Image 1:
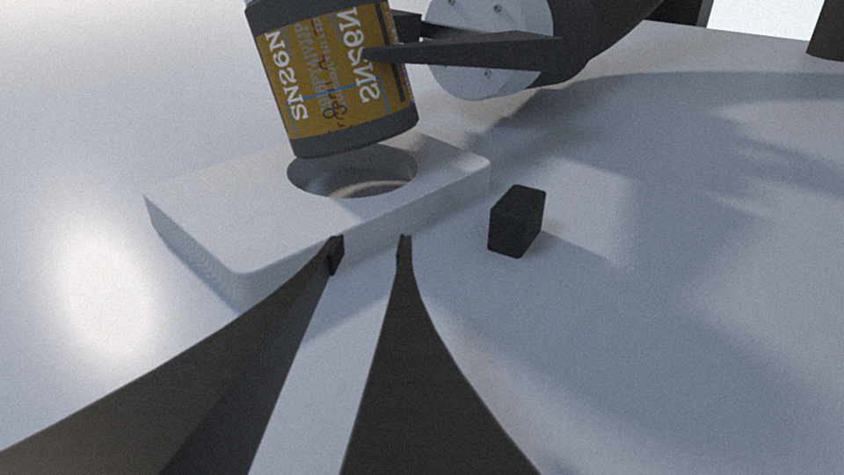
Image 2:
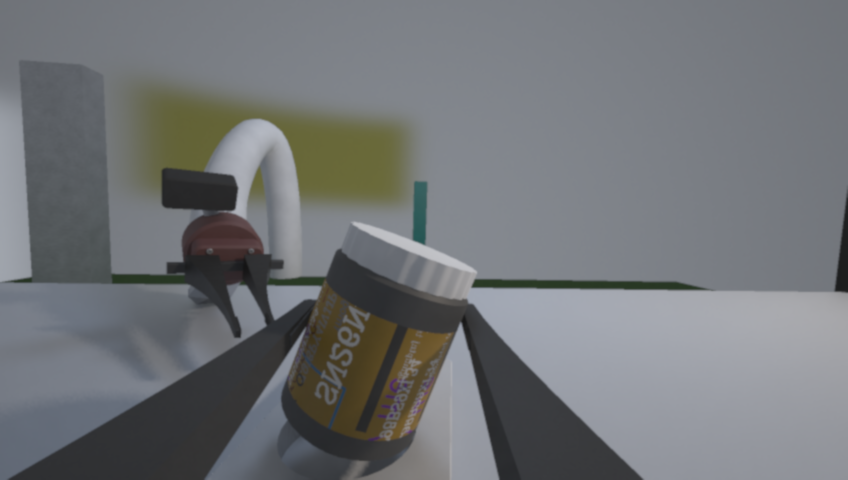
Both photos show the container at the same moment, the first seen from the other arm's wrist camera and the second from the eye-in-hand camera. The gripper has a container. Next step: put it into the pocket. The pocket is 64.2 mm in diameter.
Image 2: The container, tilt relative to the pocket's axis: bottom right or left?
left

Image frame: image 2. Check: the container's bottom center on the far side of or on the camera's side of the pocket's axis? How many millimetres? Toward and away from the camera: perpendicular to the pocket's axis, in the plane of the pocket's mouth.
camera's side, 5.5 mm
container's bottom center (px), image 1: (358, 139)
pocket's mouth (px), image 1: (353, 167)
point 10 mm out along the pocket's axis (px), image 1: (351, 148)
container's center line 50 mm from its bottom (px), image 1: (325, 34)
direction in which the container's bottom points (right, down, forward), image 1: [0.26, 0.91, 0.32]
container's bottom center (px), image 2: (350, 408)
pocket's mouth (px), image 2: (350, 426)
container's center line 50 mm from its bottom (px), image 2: (389, 310)
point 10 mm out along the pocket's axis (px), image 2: (350, 406)
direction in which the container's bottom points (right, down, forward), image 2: [-0.37, 0.93, 0.05]
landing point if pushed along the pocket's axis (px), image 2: (349, 434)
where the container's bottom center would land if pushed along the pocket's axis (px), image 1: (359, 163)
